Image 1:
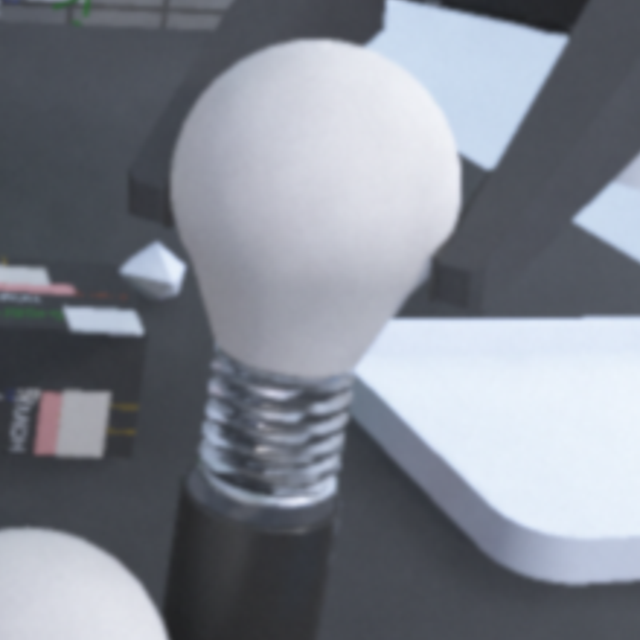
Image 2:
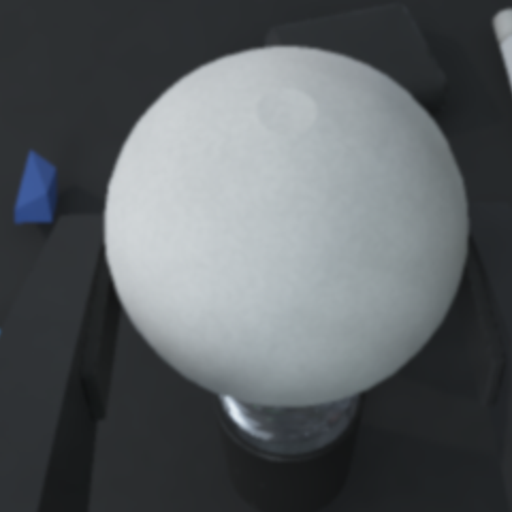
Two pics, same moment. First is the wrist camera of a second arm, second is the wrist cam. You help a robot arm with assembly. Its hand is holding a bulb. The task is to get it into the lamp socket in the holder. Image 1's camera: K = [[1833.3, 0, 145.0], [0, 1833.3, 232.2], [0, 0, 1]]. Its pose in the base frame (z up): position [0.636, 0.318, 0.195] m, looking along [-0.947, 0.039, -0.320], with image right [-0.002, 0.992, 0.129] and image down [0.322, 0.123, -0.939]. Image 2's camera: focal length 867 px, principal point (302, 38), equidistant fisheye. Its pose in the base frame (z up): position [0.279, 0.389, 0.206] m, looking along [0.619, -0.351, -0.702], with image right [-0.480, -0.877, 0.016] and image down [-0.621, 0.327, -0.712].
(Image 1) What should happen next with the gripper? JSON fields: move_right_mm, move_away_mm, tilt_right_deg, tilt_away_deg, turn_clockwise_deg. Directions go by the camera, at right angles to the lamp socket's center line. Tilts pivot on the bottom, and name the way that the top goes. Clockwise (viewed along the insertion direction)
{"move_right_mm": -0.4, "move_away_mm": 0.2, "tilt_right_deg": 0, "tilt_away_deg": 0, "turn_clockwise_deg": 0}
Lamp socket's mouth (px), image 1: (261, 491)
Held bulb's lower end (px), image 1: (265, 478)
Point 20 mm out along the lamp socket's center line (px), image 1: (278, 390)
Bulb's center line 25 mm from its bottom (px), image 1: (287, 351)
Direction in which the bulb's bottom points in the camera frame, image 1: [-0.13, 0.94, 0.32]
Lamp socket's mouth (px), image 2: (288, 389)
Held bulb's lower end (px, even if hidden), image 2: (286, 384)
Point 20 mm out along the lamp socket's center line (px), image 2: (289, 347)
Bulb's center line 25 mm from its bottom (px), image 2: (286, 327)
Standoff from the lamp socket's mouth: 3 mm
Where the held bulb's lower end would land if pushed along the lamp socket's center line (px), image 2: (286, 389)
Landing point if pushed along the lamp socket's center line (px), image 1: (263, 491)
